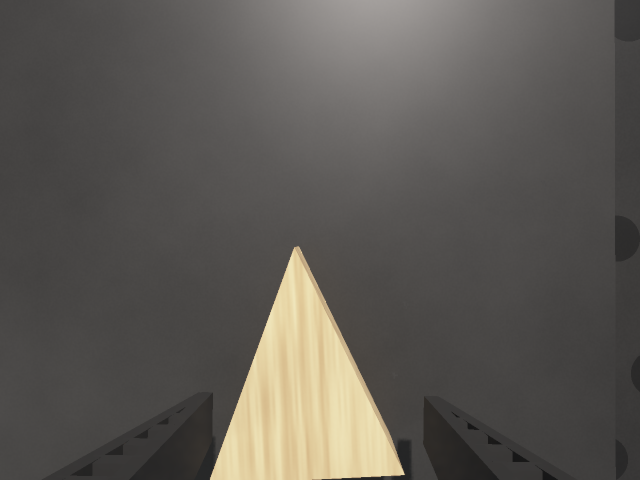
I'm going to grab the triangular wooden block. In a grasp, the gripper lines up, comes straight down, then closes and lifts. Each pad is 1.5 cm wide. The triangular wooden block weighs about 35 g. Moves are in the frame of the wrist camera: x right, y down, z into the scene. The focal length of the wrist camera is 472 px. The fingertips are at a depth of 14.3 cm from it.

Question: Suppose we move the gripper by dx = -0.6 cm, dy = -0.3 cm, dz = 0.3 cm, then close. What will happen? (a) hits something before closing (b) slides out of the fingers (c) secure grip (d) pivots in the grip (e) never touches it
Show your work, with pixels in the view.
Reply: Open fingertips: (196, 403) and (403, 407)
Their height above the table: 2.3 cm
Way in: clear.
The fingers overlap it by 0.5 cm from their tips.
Width at the pads: 4.7 cm
Once gripped, the pads press on it about 25° from head-on.
Weight: about 35 g
Center of mass: (304, 387), 0.3 cm horizontally from the middle of where it's gripped
The pads can hold that.
Answer: c
